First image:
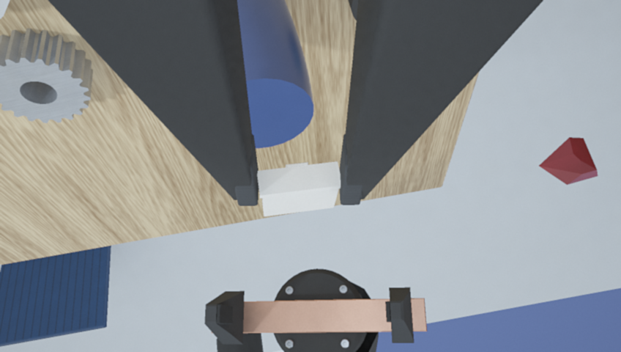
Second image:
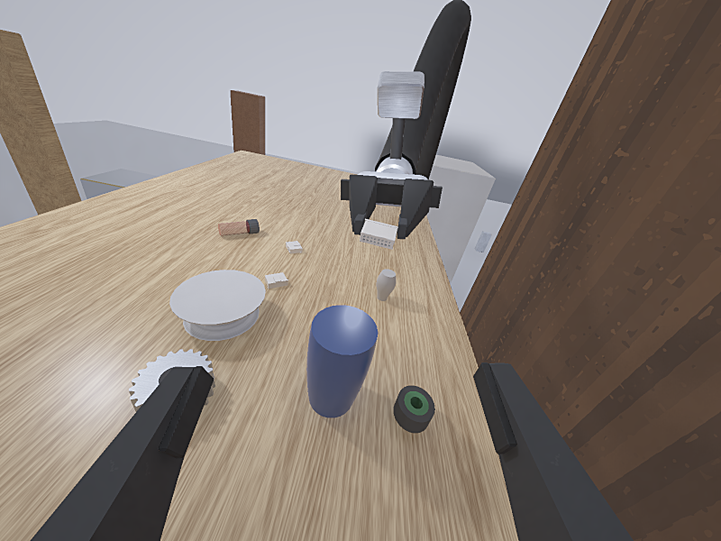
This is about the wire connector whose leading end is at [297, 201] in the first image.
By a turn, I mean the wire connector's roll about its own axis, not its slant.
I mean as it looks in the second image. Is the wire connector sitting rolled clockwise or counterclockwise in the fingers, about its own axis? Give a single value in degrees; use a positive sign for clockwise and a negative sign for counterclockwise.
8
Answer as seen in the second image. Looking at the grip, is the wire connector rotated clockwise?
Yes
